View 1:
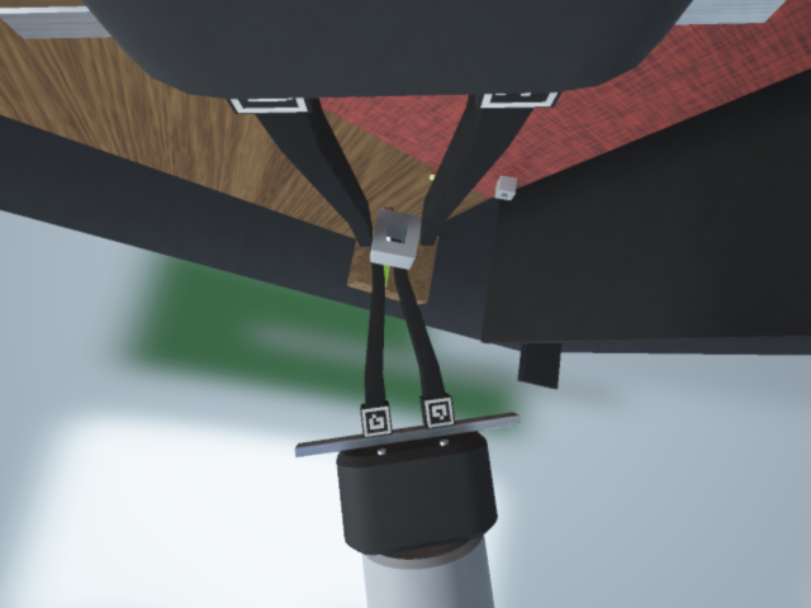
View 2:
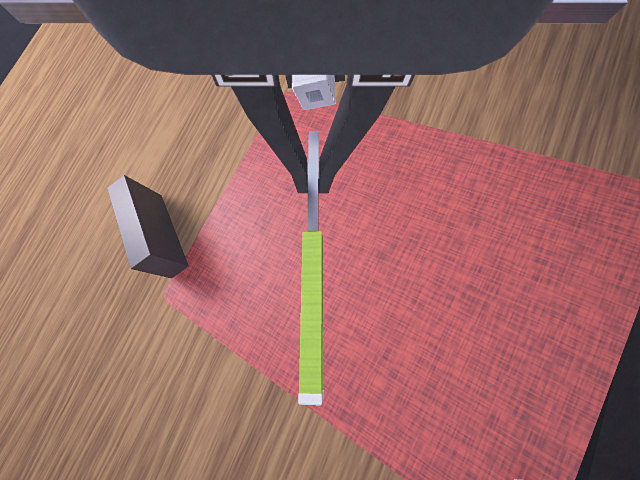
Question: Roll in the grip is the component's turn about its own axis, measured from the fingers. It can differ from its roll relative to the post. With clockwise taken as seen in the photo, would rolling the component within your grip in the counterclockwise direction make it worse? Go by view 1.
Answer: No

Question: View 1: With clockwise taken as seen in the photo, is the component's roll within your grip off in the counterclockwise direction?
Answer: No

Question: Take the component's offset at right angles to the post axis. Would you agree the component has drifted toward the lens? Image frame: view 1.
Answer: Yes

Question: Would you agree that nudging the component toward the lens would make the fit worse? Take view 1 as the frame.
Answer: Yes

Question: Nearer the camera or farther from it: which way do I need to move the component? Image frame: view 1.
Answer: Farther from it.

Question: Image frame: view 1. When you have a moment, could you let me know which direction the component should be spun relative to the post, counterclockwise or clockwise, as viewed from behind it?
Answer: Counterclockwise

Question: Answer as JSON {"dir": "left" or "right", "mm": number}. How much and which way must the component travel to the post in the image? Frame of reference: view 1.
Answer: {"dir": "left", "mm": 5.6}

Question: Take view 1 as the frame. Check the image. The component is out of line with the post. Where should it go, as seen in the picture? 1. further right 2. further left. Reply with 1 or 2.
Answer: 2
